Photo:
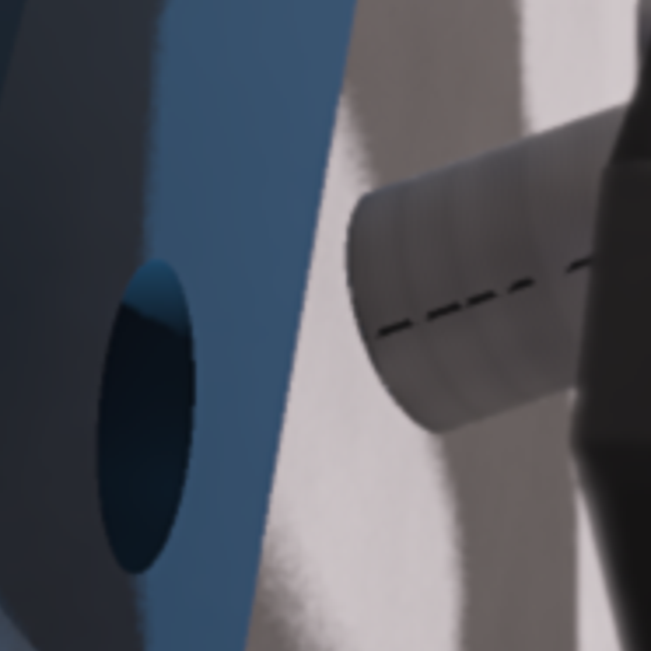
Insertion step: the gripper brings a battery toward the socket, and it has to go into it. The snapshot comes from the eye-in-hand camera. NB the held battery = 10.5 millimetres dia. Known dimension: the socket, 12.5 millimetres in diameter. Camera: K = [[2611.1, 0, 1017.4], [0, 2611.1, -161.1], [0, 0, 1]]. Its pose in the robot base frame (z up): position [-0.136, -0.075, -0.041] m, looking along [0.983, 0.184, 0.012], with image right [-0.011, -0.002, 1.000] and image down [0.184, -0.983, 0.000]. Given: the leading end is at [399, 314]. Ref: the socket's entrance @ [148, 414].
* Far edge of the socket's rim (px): [194, 411]
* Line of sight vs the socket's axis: 72.6 degrees
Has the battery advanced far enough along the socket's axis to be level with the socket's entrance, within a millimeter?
No
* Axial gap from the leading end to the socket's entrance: 9.5 mm
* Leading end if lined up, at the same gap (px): [383, 414]
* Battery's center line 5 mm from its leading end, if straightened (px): [519, 314]
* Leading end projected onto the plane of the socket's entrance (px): [170, 315]
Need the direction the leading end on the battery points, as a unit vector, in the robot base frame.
[0.16, -0.31, -0.94]
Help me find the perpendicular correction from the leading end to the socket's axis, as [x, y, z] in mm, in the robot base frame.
[-2.0, -4.0, 0.0]
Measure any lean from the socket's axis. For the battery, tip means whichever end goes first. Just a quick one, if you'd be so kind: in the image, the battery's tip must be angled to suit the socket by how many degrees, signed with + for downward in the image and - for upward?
-17.9°
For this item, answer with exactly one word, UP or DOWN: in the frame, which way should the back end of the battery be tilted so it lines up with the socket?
DOWN
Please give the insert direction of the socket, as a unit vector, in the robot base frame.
[0.00, 0.00, -1.00]
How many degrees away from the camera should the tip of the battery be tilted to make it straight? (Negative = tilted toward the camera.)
-10.0°
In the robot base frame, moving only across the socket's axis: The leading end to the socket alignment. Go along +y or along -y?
-y
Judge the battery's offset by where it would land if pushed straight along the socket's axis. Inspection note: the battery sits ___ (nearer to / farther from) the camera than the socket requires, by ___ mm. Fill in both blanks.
Farther from, 2.0 mm
